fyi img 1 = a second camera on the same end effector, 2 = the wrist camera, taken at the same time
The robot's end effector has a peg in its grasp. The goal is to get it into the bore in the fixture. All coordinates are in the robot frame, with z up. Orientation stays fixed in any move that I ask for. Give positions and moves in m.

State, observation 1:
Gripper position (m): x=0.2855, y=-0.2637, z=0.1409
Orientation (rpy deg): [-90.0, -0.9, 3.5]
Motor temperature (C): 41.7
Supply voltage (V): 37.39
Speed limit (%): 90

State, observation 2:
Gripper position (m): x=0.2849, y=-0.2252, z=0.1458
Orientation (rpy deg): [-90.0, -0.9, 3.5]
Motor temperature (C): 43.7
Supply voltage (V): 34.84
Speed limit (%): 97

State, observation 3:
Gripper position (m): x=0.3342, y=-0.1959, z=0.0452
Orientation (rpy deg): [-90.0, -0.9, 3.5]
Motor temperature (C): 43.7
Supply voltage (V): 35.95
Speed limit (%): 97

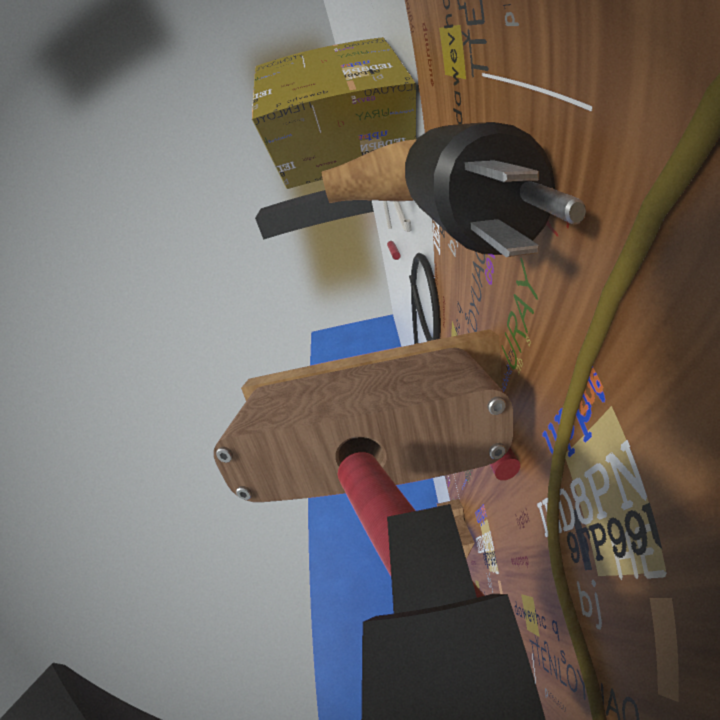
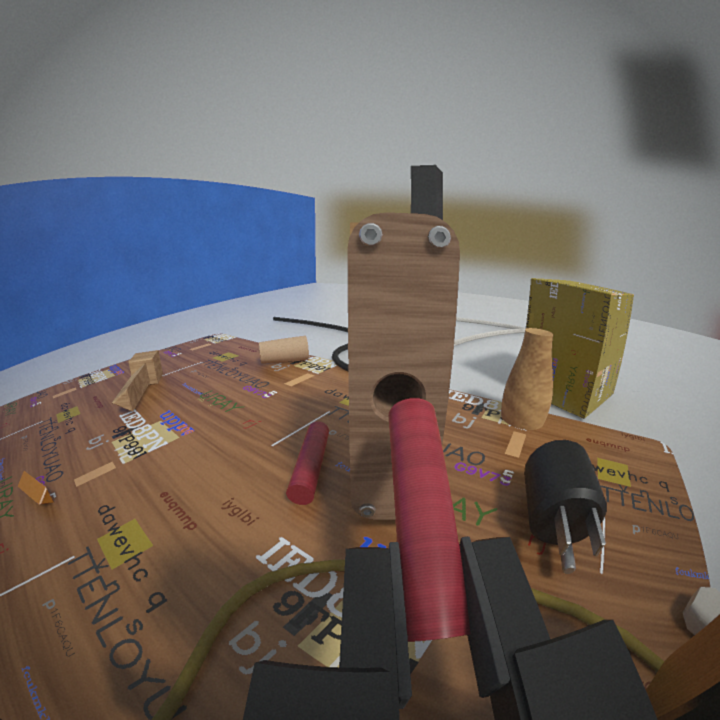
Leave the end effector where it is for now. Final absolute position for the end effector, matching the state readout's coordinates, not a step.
x=0.3342, y=-0.1959, z=0.0452
